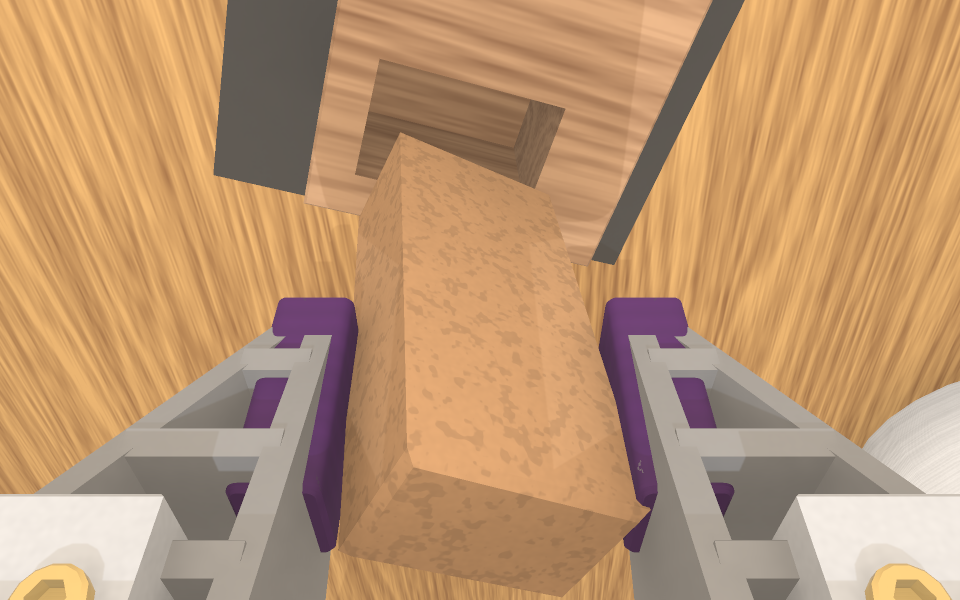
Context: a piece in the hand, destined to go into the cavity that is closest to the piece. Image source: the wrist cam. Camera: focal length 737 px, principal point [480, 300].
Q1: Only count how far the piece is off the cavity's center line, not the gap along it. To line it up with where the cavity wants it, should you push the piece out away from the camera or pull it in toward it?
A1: Pull in
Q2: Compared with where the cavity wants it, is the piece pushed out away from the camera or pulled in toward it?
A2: Pushed out
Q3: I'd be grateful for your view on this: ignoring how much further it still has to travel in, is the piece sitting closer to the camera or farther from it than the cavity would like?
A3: farther
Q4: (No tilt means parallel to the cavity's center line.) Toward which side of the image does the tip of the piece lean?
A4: Left
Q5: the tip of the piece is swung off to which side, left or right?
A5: left
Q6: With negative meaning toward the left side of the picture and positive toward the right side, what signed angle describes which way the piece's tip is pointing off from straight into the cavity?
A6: -3°
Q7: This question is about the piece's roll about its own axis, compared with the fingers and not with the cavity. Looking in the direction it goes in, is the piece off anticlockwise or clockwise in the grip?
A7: clockwise
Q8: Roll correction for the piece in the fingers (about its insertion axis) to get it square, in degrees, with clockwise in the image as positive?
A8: -28°
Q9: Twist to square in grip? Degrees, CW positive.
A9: -28°
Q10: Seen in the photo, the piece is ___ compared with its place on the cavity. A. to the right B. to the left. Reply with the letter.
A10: B
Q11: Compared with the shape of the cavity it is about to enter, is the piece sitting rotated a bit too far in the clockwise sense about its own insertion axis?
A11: Yes
